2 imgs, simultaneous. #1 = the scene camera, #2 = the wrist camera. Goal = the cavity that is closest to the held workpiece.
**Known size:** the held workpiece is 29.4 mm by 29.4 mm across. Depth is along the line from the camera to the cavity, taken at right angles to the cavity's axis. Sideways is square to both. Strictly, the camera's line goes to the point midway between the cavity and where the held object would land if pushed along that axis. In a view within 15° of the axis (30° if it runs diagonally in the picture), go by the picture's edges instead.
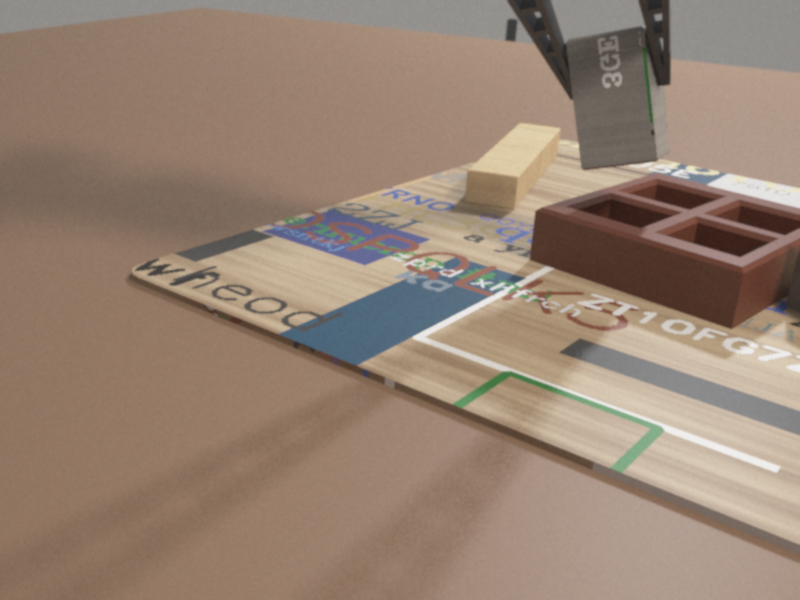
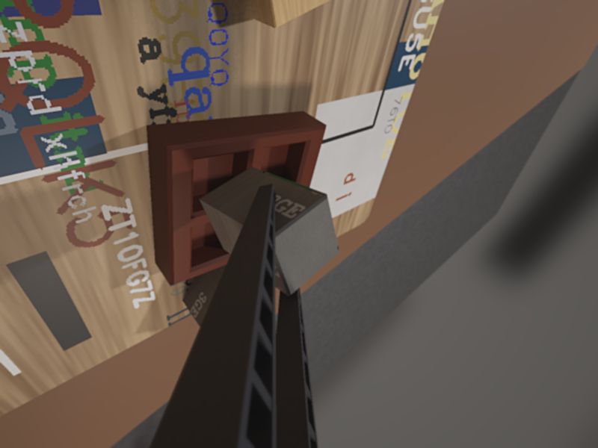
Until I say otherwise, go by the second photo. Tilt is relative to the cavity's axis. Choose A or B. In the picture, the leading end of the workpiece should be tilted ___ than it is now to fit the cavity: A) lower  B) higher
B
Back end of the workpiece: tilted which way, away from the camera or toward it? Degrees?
Toward the camera, 13°
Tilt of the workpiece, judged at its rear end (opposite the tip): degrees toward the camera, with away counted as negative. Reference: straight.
13°
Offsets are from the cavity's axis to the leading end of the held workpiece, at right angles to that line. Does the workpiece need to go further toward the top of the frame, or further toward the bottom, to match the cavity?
Further toward the top
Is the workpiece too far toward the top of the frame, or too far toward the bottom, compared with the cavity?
Too far toward the bottom
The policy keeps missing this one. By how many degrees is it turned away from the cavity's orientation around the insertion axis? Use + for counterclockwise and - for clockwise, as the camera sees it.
19°
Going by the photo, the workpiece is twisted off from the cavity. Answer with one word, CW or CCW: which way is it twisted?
CCW
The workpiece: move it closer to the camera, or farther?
Farther
